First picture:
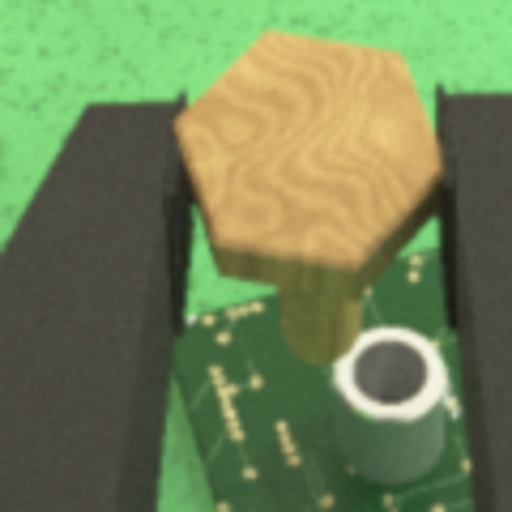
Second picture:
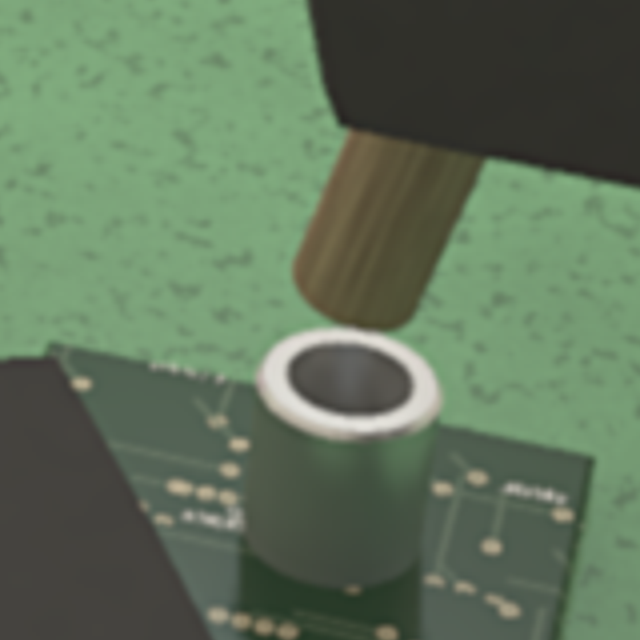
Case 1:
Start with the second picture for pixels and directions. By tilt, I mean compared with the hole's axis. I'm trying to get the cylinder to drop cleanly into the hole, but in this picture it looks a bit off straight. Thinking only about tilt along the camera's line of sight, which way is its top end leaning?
Toward the camera

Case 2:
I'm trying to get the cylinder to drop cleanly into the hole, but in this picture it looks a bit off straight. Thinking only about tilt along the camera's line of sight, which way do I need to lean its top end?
Away from the camera

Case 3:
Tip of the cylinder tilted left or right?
Left

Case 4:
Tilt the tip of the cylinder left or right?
Right

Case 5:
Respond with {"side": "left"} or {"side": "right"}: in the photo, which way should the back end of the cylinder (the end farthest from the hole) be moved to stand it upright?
{"side": "left"}

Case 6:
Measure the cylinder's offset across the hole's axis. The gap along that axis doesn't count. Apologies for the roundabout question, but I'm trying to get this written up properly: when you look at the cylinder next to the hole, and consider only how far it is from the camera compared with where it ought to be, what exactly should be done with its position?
Move it farther from the camera

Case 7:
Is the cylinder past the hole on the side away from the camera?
No

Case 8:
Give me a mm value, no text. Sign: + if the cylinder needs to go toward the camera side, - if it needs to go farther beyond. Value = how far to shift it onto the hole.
-6.7
